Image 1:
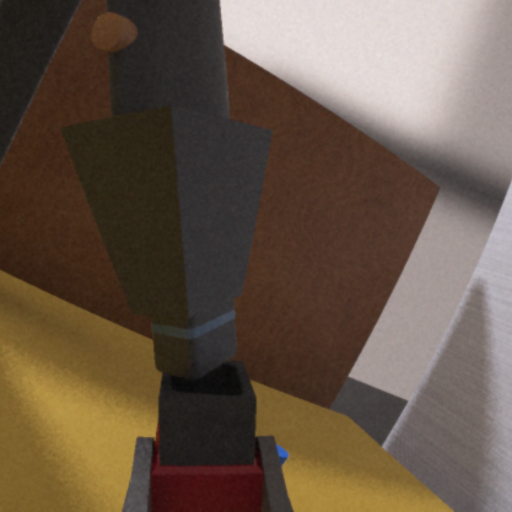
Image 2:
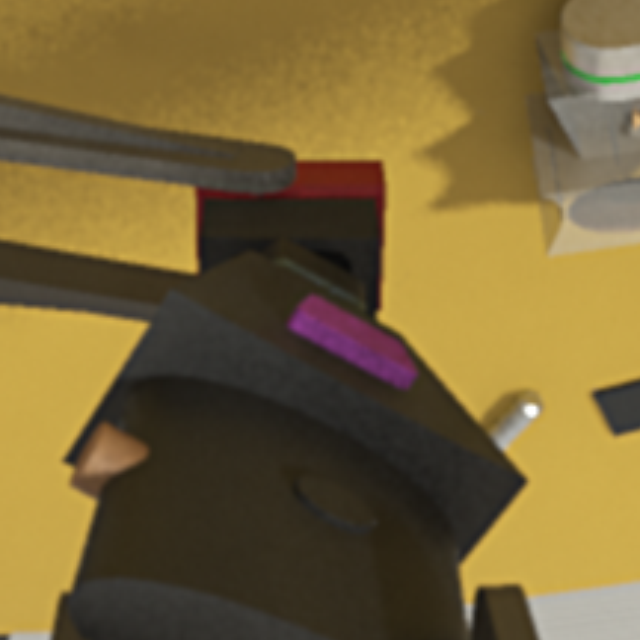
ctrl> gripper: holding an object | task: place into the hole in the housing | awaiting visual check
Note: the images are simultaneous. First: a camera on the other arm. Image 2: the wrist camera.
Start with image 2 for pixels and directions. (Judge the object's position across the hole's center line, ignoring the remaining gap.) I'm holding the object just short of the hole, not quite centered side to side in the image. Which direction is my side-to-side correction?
Leftward.
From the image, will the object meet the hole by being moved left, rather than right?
Yes
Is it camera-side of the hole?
Yes.
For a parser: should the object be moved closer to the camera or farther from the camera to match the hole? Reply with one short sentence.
It should be moved farther from the camera.
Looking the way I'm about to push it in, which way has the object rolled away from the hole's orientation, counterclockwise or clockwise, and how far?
Clockwise, 30.6°.
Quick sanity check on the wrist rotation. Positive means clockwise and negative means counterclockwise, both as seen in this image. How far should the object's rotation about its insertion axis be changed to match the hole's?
-30.6°
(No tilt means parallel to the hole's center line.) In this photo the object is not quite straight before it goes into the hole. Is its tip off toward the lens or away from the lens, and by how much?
Away from the lens, 3.9°
